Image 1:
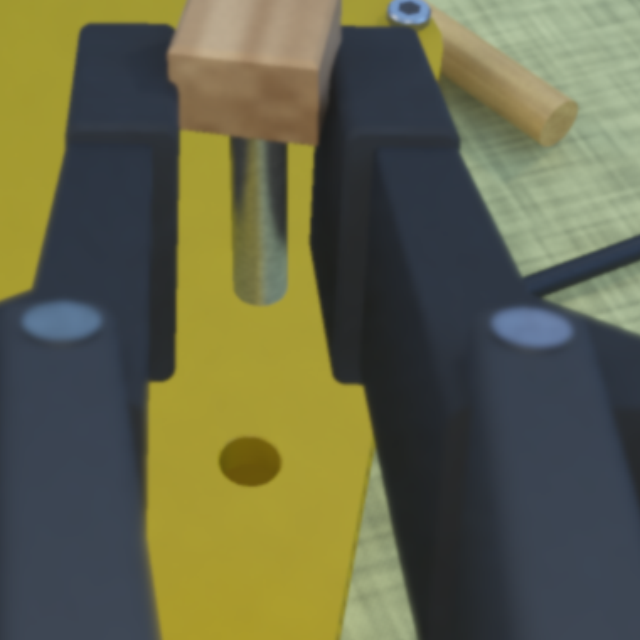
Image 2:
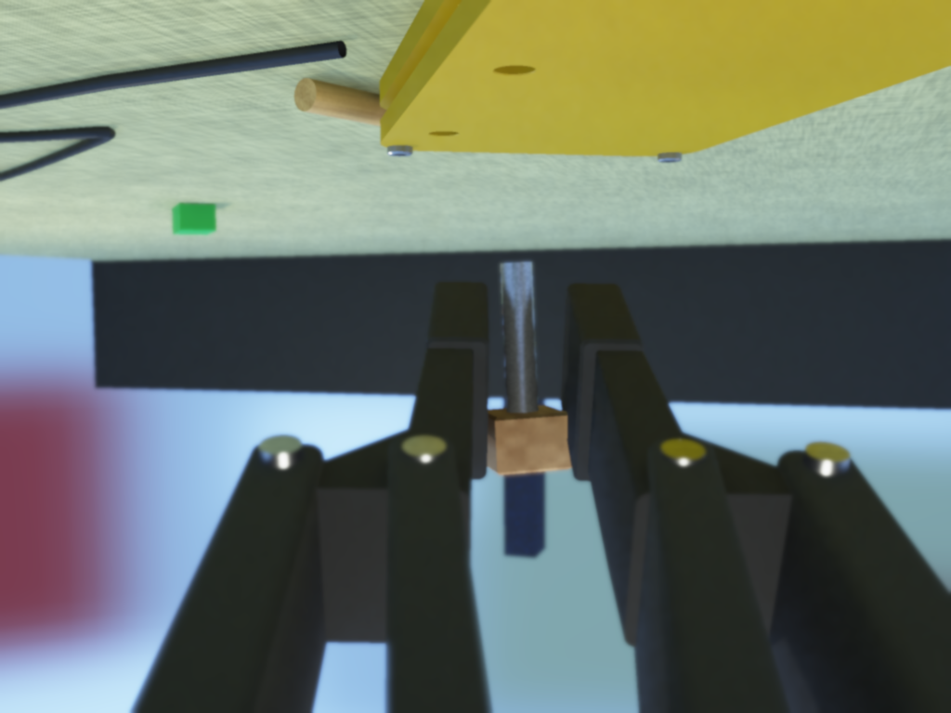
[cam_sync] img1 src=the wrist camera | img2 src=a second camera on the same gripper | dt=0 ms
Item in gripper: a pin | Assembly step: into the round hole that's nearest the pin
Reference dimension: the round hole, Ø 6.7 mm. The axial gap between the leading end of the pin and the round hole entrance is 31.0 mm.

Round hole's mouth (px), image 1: (249, 460)
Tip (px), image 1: (260, 286)
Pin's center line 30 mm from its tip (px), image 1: (257, 38)
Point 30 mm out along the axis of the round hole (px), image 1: (257, 268)
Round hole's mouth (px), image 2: (514, 70)
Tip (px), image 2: (516, 262)
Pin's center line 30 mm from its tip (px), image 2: (524, 448)
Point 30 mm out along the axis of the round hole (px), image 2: (515, 257)
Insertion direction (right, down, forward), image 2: [-0.01, -1.00, -0.06]
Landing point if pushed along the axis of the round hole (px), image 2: (514, 65)
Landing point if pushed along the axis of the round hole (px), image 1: (251, 484)

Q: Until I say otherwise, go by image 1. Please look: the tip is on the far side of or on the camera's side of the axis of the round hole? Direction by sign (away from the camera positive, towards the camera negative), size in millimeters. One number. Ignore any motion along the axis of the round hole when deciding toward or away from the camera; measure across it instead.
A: -3.2

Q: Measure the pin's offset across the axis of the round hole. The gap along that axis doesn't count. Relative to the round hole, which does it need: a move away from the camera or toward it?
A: away

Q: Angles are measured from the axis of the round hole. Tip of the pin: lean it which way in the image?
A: Left

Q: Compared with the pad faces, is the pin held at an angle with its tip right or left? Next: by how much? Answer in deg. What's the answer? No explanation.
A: Right, 3°
